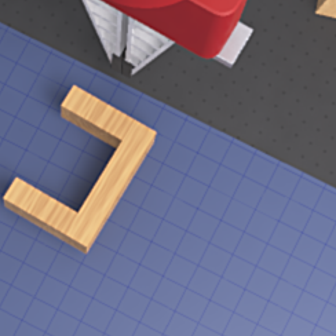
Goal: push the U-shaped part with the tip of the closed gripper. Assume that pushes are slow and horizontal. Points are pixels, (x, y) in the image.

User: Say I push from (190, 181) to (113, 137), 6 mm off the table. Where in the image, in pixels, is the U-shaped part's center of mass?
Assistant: (89, 175)

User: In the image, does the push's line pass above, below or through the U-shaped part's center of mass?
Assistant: Above it

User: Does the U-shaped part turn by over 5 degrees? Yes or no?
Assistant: Yes
